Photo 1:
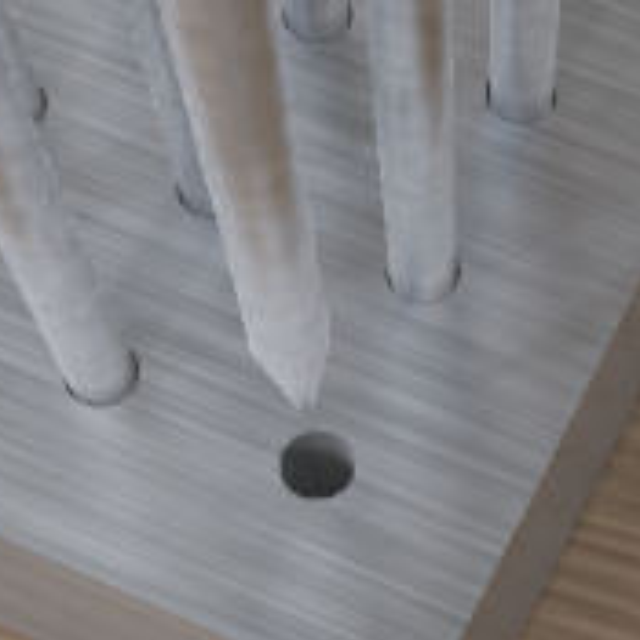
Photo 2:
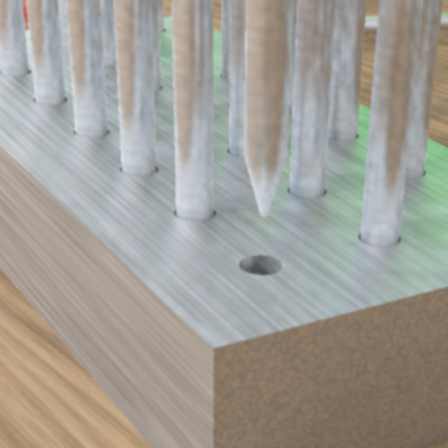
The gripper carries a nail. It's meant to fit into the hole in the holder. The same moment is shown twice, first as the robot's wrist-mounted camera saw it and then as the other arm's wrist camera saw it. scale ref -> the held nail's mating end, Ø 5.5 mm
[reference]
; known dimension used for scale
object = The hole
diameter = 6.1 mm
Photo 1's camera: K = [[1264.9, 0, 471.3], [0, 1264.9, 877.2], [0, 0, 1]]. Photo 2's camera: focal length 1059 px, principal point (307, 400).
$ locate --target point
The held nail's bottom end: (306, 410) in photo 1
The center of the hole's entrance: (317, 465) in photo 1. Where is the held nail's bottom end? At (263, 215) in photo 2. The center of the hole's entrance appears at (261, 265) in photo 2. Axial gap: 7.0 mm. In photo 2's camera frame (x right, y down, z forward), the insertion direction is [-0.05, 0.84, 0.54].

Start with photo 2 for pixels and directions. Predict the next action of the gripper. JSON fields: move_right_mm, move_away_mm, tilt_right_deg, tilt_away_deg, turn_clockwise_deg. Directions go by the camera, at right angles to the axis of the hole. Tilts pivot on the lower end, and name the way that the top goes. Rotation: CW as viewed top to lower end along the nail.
{"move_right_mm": -0.1, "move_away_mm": -0.2, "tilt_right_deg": 0, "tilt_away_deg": 0, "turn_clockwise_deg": 0}
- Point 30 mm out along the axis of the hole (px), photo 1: (253, 172)
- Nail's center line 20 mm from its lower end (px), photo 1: (262, 208)
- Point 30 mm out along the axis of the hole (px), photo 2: (267, 34)
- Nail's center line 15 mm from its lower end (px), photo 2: (266, 101)
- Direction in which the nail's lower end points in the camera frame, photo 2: [-0.05, 0.84, 0.55]
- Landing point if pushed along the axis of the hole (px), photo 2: (262, 264)
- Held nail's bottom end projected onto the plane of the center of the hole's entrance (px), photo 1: (317, 462)
